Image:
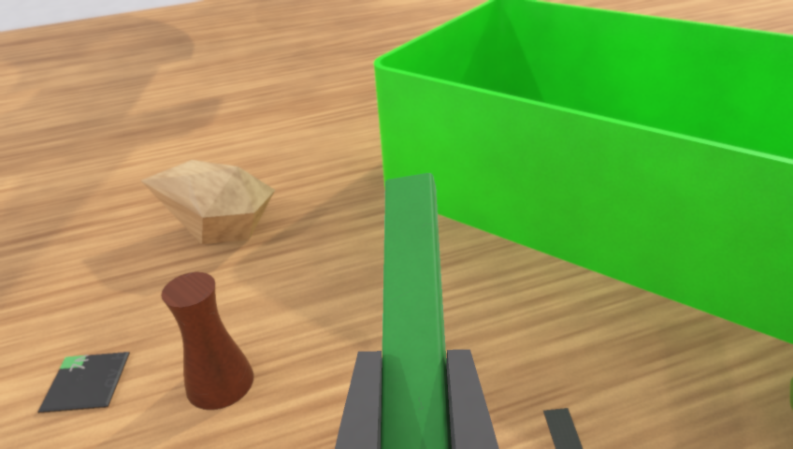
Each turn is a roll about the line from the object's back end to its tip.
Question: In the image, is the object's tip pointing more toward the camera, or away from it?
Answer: Away
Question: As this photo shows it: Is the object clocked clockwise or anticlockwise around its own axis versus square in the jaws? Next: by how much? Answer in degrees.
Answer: 10.7° anticlockwise
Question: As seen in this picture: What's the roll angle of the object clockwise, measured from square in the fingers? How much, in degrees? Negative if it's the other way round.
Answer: -10.7
